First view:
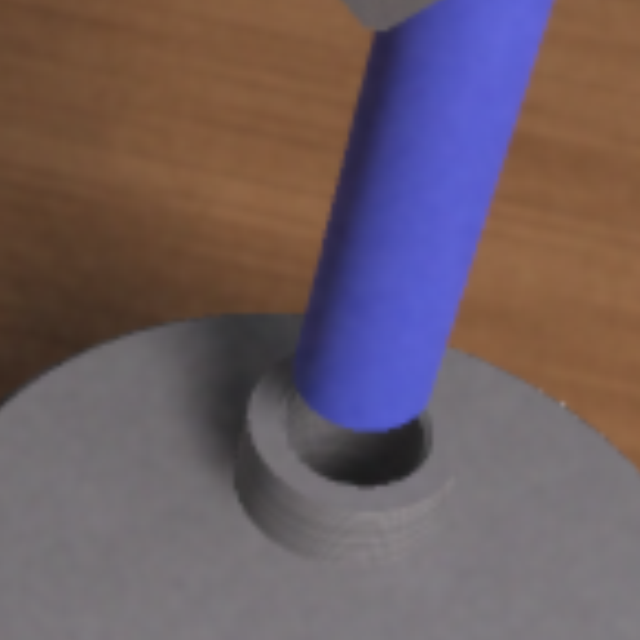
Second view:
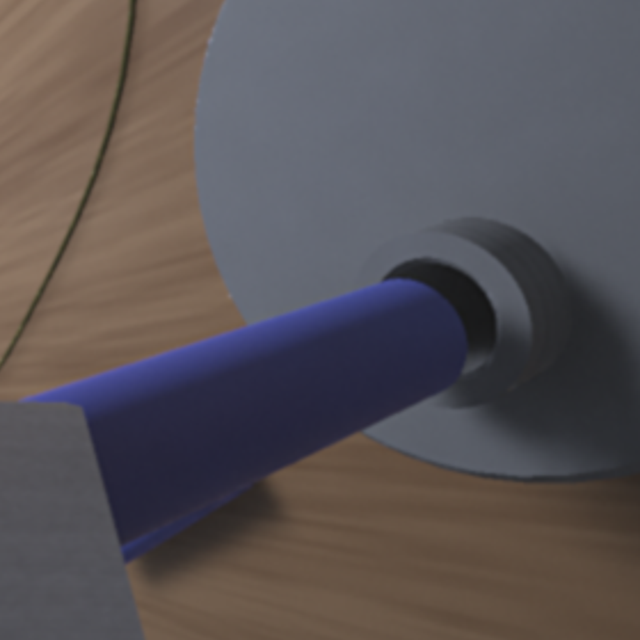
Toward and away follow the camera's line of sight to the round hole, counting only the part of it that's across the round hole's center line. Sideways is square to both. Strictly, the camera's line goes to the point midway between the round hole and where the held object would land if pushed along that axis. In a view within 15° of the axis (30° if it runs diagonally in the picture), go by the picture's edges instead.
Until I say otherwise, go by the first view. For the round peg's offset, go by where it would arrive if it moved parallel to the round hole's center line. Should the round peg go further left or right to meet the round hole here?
right
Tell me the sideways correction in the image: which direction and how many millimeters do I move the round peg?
Right, 0.9 mm
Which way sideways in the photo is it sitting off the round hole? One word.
left
